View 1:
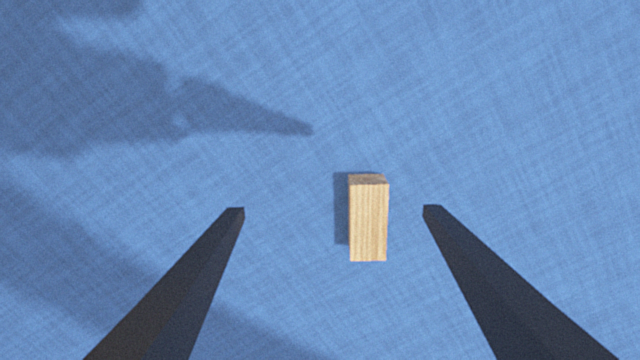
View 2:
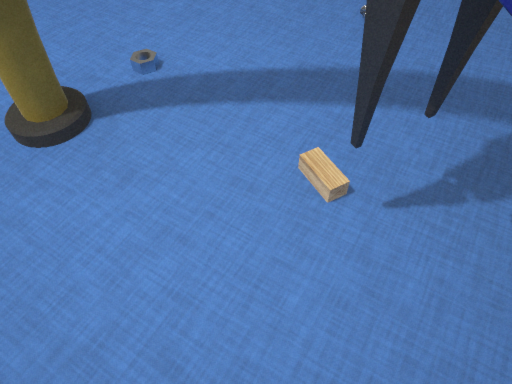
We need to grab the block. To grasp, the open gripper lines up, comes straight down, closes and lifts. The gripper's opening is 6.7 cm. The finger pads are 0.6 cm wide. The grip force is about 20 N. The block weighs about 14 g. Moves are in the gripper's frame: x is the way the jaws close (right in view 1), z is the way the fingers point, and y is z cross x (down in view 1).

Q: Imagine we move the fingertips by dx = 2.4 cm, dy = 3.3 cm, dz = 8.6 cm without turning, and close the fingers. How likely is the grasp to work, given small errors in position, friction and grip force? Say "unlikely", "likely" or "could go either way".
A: likely

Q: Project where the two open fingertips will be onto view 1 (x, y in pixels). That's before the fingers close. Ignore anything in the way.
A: (315, 200) and (419, 199)

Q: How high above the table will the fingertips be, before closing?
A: 0.7 cm

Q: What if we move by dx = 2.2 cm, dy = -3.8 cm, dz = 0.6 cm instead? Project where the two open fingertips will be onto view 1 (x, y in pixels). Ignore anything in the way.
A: (299, 108) and (488, 105)

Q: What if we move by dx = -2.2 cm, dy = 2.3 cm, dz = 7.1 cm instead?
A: (238, 196) and (350, 195)

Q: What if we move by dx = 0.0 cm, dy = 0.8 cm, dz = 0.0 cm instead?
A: (246, 231) and (420, 229)

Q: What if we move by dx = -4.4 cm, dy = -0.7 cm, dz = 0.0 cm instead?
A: (126, 197) and (305, 195)

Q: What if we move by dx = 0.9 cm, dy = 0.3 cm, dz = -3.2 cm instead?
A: (252, 270) and (483, 267)

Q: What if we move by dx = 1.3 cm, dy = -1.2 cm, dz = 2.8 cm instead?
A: (284, 160) and (436, 157)

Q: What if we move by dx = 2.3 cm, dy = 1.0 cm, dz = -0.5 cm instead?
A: (305, 241) and (486, 238)

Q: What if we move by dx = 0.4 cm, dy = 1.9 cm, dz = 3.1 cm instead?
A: (270, 220) and (409, 218)
